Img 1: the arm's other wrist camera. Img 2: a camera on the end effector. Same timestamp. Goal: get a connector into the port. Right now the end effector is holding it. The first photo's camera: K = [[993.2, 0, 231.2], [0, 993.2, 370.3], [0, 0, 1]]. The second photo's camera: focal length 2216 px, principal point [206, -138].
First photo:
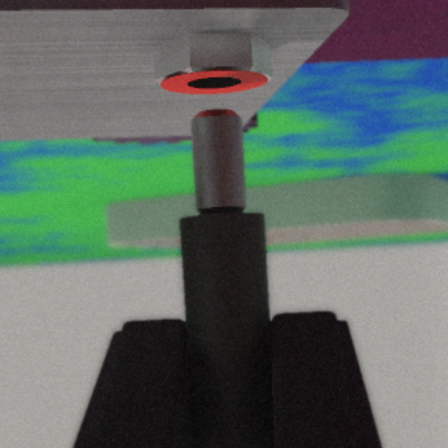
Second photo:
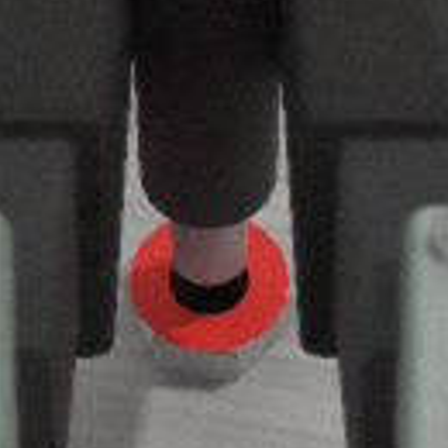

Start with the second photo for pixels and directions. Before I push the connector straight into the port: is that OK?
Yes. It's lined up and straight, so push it straight in.
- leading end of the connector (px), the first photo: [215, 112]
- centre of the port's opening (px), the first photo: [214, 82]
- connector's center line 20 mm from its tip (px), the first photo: [226, 300]
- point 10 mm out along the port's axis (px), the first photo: [219, 177]
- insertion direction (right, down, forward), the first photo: [-0.05, -1.00, -0.08]
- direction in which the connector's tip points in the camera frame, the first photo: [-0.06, -1.00, -0.08]
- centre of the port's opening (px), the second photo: [209, 279]
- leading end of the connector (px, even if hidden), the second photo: [209, 257]
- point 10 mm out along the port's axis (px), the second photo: [209, 203]
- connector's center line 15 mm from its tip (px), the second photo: [208, 135]
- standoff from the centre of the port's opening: 3 mm
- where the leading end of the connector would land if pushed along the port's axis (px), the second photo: [209, 280]
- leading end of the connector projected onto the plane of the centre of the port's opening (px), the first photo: [214, 82]
